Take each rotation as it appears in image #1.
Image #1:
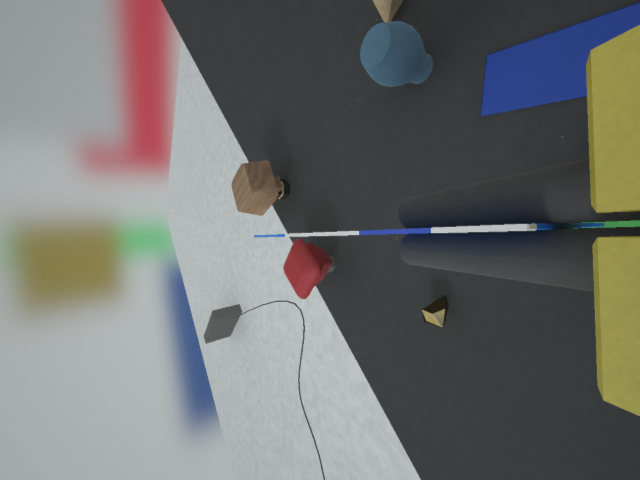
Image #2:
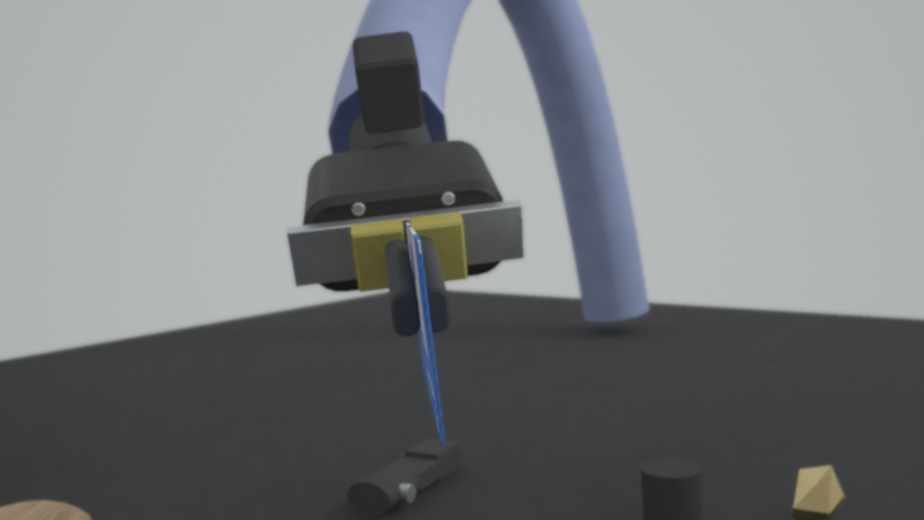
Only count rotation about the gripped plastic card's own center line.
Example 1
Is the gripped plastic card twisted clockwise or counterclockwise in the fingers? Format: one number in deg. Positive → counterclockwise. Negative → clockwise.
0.0
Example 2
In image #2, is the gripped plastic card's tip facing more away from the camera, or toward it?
toward
